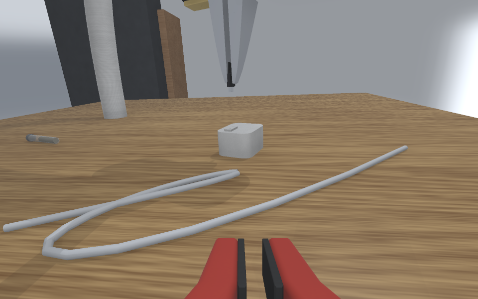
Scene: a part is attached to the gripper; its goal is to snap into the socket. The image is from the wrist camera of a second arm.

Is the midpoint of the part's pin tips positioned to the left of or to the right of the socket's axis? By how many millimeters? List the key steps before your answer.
Bottom at [230, 92], socket at [231, 127]
Gap along the axis ≈ 46.4 mm
Pushed straight in, it lands at [232, 128]
Its miss has a component of 1.8 px to the right
Scale that way ≈ 0.76 px/mm
Offset = 1.8 / 0.76 = 2.4 mm
Answer: right, 2.4 mm

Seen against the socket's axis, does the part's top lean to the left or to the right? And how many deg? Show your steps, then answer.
Bottom at [230, 92]
20 mm back along its center line: [231, 75]
If it were straight, that would be at [230, 75]
The difference has a component of 1.4 px to the right
At about 0.81 px/mm, that's 1.4 / 0.81 = 1.7 mm
Its top leans asin(1.7 / 20) = 5° that way, so its bottom points to the left
Answer: right, 5°
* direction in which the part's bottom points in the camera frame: [-0.04, 0.94, 0.35]
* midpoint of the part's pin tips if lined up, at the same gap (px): [229, 91]
